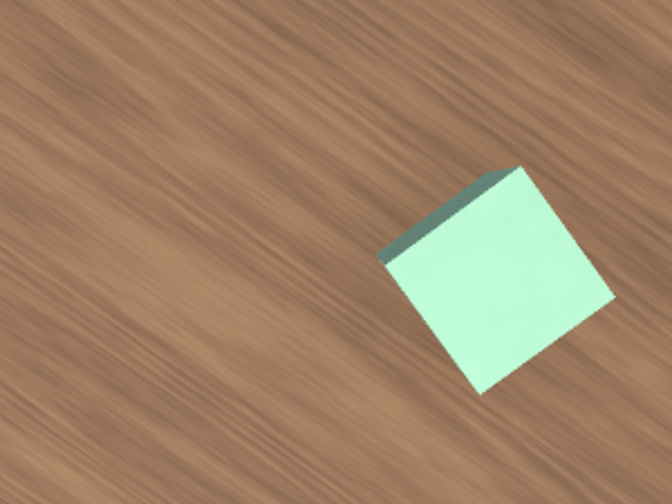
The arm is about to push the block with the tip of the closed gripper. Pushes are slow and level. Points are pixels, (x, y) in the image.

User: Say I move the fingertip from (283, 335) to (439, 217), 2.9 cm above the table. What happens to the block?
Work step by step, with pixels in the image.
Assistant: In the image, it goes mostly right.
The center of mass is at (483, 273).
The push's line passes above the center of mass.
Pushing right, above the center of mass, turns it clockwise.
Answer: It slides, and turns clockwise by about 50° (seen from above).
